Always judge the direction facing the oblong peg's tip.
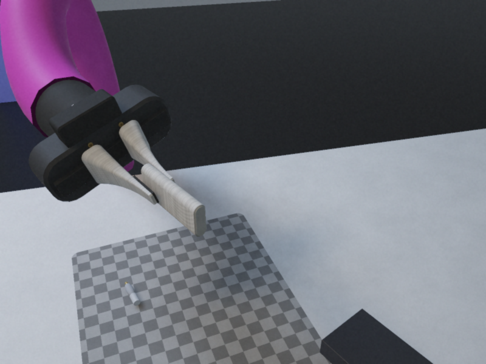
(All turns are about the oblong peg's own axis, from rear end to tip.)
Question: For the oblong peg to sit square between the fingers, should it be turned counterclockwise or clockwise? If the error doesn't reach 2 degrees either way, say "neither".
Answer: counterclockwise
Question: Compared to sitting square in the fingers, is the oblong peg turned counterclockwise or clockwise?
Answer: clockwise
